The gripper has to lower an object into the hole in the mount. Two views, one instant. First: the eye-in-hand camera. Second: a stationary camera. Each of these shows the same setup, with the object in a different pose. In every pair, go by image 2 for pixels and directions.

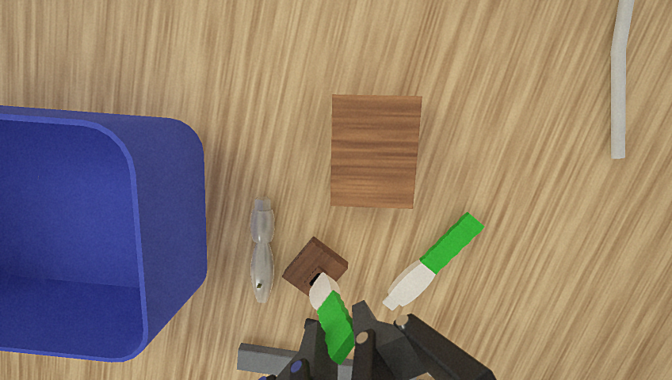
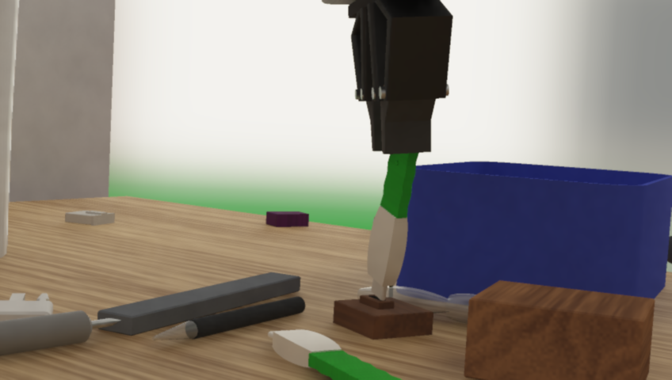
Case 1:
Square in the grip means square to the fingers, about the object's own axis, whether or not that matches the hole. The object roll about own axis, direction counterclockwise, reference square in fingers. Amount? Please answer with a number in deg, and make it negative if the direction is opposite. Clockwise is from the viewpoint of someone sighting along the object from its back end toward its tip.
22
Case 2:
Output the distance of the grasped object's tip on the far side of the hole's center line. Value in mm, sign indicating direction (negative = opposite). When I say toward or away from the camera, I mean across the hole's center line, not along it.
-2.6
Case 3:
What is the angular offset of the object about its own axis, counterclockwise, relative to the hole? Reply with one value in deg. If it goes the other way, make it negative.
0
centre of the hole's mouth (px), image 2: (376, 297)

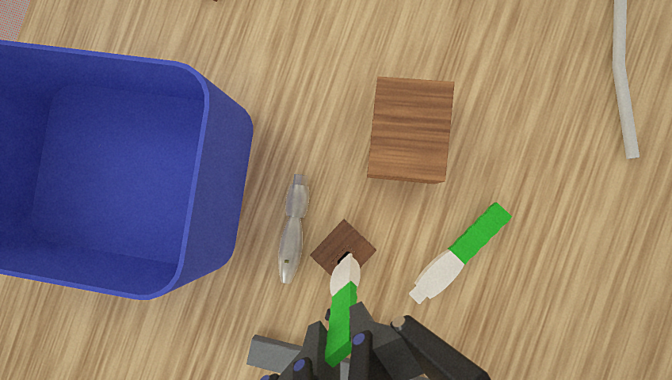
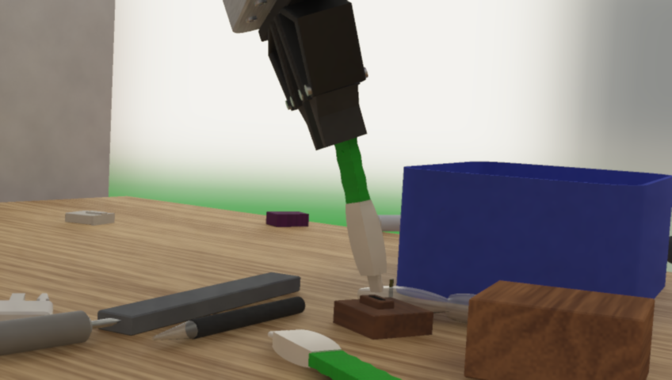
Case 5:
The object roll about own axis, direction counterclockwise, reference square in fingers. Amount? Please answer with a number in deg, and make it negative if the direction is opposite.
16
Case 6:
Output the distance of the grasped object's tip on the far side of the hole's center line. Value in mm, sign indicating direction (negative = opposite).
-1.8
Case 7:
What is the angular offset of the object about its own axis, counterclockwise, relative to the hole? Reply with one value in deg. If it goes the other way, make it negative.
-3
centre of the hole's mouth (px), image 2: (376, 297)
